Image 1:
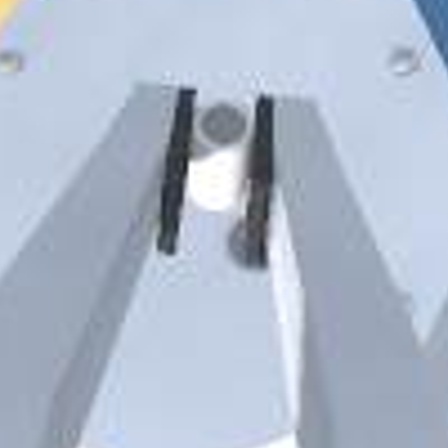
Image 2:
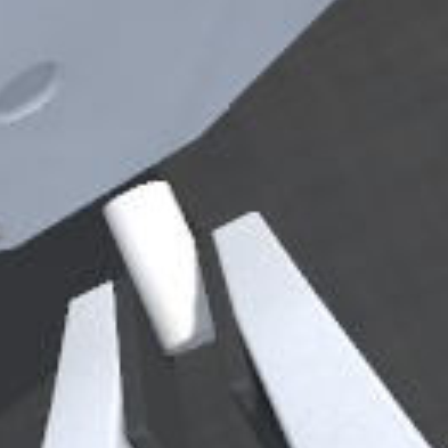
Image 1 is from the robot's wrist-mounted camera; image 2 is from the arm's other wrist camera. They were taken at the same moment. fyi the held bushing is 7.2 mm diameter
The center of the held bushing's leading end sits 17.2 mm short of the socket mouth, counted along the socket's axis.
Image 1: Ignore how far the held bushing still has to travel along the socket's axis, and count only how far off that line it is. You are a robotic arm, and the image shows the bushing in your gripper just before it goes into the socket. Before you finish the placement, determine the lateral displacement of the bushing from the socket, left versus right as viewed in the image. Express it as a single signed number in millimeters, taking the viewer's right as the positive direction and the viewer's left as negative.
-2.7 mm

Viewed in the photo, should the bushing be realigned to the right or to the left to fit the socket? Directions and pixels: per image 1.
Right

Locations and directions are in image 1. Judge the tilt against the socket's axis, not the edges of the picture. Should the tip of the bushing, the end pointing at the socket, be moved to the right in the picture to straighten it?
Yes

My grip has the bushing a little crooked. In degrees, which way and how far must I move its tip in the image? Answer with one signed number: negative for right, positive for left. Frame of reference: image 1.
-11°

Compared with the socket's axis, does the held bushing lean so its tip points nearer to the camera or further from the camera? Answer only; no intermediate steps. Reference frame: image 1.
further
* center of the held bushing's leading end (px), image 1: (217, 183)
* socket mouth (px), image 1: (258, 237)
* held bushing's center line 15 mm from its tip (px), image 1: (223, 126)
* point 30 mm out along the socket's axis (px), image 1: (223, 129)
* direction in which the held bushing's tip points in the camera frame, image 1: [-0.07, 0.54, 0.84]
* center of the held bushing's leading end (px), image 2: (135, 198)
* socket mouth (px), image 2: (28, 91)
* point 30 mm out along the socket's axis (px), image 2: (190, 317)
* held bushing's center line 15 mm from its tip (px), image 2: (197, 335)
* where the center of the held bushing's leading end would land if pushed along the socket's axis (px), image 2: (45, 75)
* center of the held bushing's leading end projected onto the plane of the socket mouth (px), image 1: (237, 242)
